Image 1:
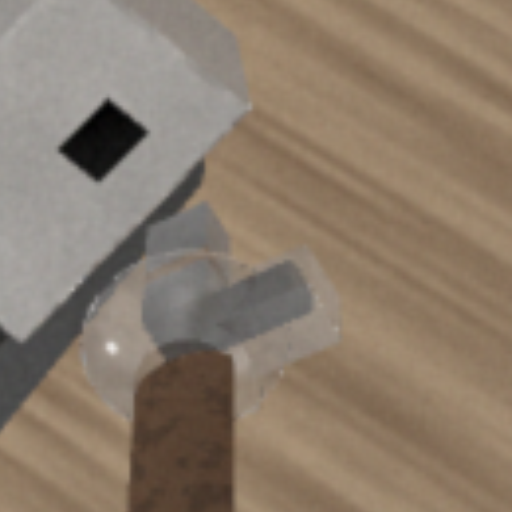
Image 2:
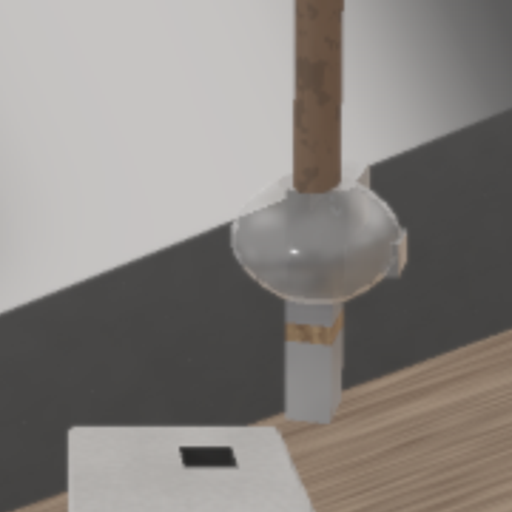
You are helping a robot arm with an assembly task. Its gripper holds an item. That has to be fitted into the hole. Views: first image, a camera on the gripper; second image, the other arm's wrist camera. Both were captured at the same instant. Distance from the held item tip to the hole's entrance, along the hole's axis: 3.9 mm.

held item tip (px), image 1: (188, 231)
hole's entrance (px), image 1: (103, 141)
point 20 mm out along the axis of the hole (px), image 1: (111, 257)
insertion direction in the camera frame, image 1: [0.04, -0.26, 0.97]
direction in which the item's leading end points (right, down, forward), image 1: [0.11, -0.34, 0.93]
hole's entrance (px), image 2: (207, 456)
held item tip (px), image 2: (313, 410)
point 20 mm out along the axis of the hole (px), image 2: (207, 222)
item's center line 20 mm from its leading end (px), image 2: (316, 181)
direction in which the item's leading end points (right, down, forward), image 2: [0.00, 0.99, 0.11]
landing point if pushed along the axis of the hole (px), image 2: (313, 456)
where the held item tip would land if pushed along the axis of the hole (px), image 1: (185, 208)
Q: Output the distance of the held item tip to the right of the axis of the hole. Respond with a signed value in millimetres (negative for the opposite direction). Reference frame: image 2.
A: 9.0
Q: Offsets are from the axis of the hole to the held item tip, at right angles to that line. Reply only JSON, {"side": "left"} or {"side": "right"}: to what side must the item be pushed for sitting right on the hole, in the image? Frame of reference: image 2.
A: {"side": "left"}
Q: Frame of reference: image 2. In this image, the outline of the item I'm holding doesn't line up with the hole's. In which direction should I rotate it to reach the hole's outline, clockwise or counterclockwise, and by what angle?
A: Counterclockwise, 18°.
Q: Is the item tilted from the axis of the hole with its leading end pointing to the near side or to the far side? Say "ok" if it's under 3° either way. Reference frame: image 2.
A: far side
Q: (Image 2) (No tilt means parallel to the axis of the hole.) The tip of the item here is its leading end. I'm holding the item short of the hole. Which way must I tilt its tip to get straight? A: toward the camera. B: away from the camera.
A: A
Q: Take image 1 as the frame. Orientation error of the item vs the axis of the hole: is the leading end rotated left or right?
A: right
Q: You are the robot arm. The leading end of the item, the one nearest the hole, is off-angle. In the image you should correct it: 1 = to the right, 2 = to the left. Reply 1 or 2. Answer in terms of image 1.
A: 2
